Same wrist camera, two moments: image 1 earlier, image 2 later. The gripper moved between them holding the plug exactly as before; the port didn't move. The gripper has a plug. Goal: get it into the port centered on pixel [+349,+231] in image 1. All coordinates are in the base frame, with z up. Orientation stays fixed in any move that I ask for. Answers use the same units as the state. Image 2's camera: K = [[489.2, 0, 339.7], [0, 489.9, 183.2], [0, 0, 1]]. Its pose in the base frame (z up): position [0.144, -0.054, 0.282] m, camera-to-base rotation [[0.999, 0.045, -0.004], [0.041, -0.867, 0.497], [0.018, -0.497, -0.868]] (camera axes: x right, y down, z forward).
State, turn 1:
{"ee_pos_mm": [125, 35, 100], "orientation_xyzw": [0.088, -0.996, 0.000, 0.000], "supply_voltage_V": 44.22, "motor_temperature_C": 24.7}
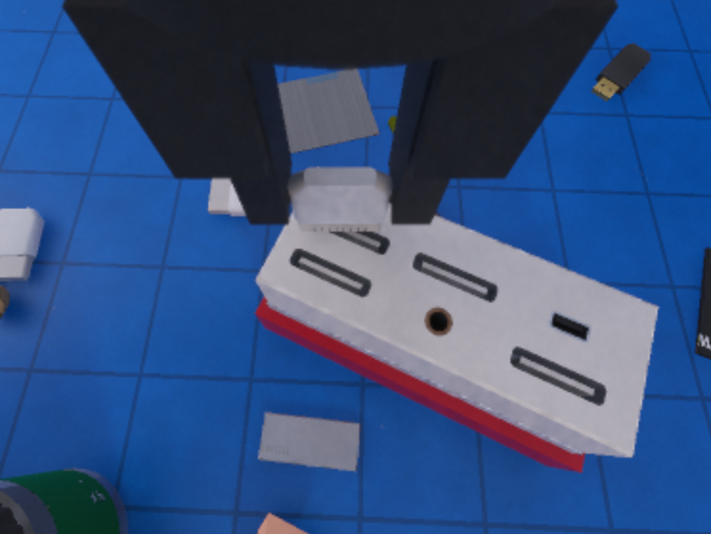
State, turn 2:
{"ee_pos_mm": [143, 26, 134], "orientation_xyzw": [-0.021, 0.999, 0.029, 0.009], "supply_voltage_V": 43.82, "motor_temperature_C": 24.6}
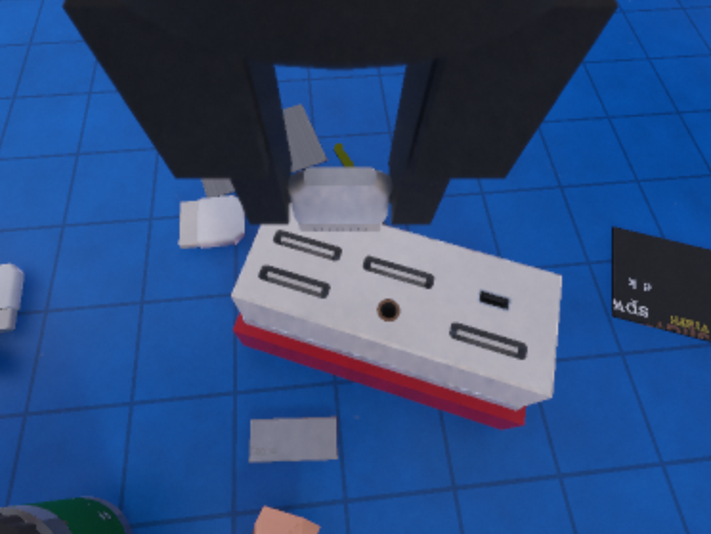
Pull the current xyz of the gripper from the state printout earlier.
[143, 26, 134]
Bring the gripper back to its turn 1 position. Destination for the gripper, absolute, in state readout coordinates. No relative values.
[125, 35, 100]
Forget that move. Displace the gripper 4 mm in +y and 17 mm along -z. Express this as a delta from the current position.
[0, 4, -17]
